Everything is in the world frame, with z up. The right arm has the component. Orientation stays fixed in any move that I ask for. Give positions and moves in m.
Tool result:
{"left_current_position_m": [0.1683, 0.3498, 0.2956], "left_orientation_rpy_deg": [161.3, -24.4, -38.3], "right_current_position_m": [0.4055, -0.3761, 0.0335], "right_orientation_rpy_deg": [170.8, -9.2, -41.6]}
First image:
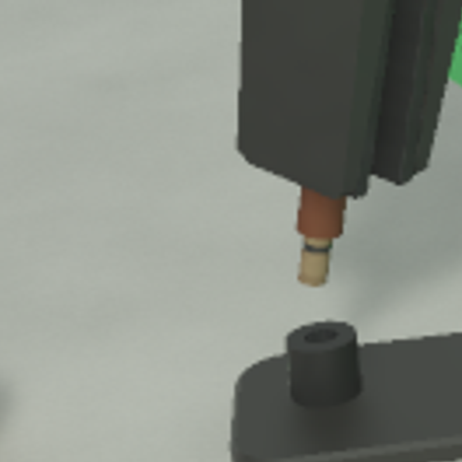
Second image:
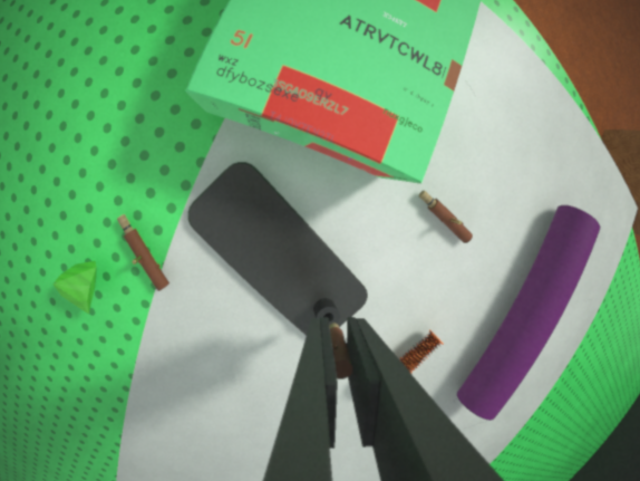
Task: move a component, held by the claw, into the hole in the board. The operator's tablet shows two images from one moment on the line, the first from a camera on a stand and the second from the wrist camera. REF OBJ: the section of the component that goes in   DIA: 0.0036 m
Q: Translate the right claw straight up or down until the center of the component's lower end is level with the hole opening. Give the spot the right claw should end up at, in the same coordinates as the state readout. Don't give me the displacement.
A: [0.4055, -0.3761, 0.0258]

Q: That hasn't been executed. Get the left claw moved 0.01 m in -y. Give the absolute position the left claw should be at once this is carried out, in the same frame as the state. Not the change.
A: [0.1683, 0.3398, 0.2956]
